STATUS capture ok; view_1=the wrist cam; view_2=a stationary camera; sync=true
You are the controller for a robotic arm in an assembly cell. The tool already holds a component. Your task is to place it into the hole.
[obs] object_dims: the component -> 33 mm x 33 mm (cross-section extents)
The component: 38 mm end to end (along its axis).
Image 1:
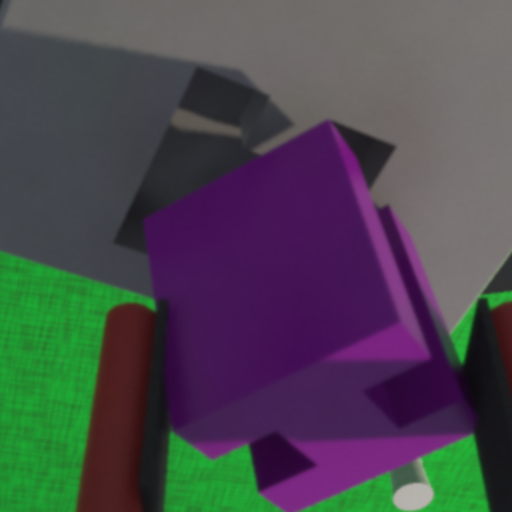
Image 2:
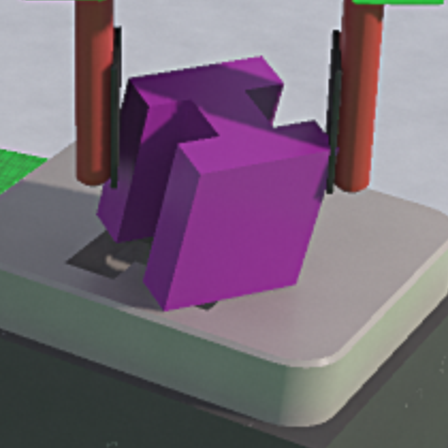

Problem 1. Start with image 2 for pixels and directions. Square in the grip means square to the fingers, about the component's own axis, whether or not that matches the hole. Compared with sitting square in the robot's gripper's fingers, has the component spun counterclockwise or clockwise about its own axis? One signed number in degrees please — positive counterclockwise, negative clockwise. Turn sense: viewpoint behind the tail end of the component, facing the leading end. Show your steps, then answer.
Across its leading end, its midline runs from x=129, y=262 to x=259, y=236
Square in the fingers, that would run from x=121, y=237 to x=269, y=261
So it's rolled about 29° counterclockwise
Answer: +29
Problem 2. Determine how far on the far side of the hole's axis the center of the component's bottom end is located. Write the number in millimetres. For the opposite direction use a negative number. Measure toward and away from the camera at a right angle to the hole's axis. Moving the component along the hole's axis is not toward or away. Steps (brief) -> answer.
Image 2: leading end at x=195, y=249, hole at x=171, y=255
Image 1: leading end at x=283, y=228, hole at x=252, y=195
Let g be the gap along the axis, d the offset away from image 2's camera, and s the offset to the right in image 2
s ≈ 5.0 mm
In image 2 it looks 1.9 mm out along the axis: 0.88 g + 0.47 d = 1.9
In image 1 it looks 6.0 mm out along the axis: 0.55 g - 0.83 d + 0.12 s = 6.0
Solving: g = 4.2 mm, d = -3.7 mm
Answer: -3.7
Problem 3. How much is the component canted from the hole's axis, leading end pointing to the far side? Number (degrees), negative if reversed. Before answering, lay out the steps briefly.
If it were straight, the component would be seen about 62° from end-on
It's seen about 51° from end-on
Its tail end leans 62 - 51 = 11° to the near side, so its leading end points to the far side
Answer: +11
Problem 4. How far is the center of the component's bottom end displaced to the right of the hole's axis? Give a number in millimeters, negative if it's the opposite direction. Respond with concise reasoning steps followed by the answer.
Leading end at x=195, y=249, hole at x=171, y=255
Gap along the axis ≈ 4.2 mm
Pushed straight in, it lands at x=193, y=265
Its miss has a component of 22.5 px right
Scale that way ≈ 4.53 px/mm
Offset = 22.5 / 4.53 = 5.0 mm
Answer: +5.0
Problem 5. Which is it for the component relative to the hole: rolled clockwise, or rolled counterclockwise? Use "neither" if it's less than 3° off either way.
Clockwise
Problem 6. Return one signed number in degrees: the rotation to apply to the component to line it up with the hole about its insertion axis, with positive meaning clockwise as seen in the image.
-34
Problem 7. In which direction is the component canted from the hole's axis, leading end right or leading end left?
Left
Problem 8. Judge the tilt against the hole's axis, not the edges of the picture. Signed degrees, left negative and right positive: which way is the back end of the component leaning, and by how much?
+6°
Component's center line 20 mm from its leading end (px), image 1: x=310, y=324
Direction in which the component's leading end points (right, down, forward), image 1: [-0.19, -0.70, 0.69]
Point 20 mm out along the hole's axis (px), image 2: x=181, y=175
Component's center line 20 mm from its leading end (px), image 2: x=214, y=179
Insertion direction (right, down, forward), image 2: [-0.04, 0.87, 0.49]
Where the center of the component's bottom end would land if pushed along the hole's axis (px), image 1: x=281, y=213
